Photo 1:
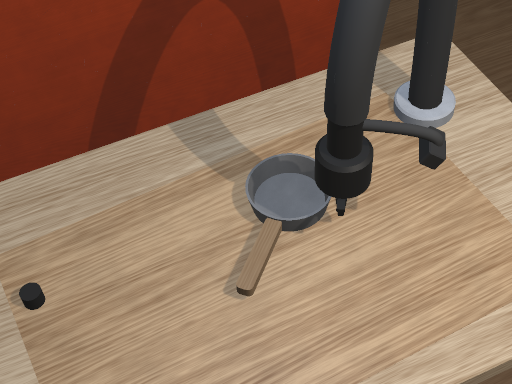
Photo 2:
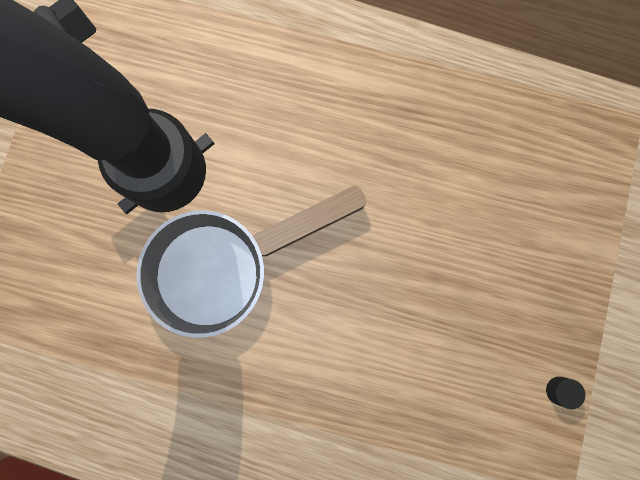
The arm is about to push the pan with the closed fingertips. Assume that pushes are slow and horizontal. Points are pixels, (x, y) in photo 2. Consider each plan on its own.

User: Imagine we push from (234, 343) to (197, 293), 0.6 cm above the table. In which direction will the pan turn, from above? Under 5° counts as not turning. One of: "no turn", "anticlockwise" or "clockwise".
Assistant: clockwise

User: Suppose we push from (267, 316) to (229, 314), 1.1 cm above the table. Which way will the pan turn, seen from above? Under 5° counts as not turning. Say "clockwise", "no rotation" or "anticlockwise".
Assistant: clockwise

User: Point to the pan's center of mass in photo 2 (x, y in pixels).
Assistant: (215, 269)

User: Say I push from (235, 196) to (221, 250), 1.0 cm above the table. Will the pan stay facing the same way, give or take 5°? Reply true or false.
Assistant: true

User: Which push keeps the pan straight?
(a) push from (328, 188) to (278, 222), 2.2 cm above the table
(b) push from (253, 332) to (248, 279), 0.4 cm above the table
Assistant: (a)

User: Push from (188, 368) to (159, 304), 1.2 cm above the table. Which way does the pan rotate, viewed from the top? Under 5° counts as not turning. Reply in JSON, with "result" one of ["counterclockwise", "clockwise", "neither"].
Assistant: {"result": "clockwise"}

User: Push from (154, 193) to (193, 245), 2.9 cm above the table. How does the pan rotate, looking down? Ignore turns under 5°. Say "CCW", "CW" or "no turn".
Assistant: no turn

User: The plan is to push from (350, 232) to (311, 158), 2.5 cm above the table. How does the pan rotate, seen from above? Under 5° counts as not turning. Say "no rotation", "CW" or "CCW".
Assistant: CCW

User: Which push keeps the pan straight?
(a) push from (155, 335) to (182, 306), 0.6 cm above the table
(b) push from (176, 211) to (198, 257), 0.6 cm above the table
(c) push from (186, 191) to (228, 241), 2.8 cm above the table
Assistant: (a)
